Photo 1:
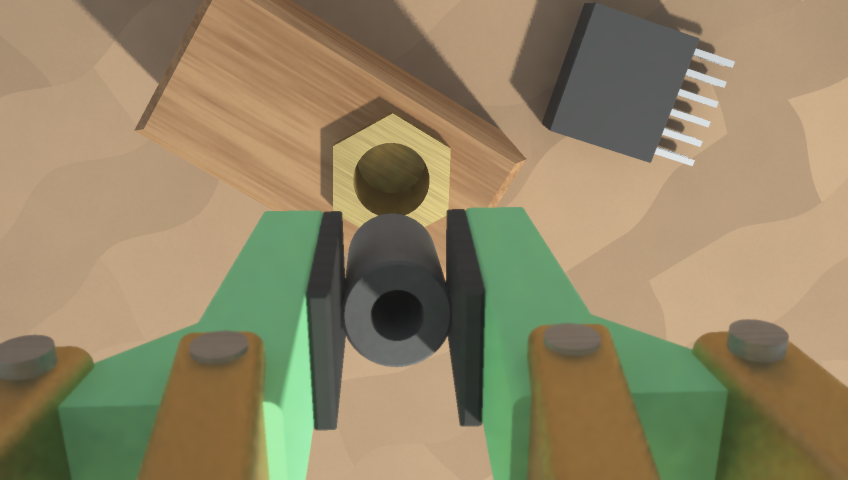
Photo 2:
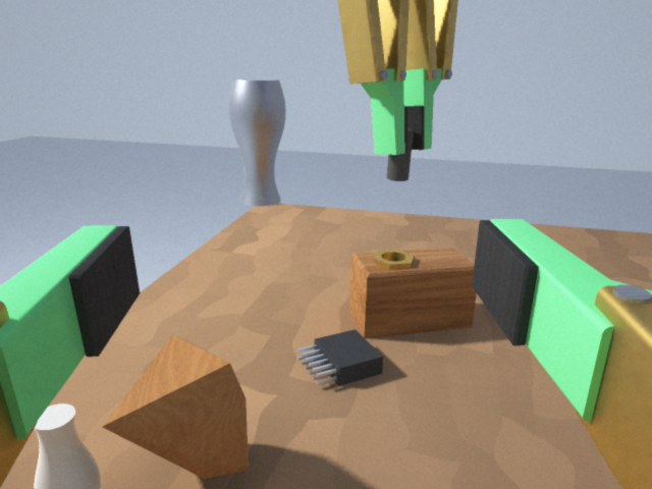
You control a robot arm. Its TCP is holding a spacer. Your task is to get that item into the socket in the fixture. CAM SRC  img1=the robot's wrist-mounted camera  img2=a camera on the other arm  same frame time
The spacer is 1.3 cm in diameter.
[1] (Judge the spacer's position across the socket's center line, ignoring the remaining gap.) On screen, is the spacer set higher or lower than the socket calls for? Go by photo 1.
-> lower
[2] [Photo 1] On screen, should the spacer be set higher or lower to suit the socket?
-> higher
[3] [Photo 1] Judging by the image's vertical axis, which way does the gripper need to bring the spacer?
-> Up
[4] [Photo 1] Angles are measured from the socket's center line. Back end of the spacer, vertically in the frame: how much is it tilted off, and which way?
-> 3°, up
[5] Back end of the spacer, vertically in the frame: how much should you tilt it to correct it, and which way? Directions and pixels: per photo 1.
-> 3°, down
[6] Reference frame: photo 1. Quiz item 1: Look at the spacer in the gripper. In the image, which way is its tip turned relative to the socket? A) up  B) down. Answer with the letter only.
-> B
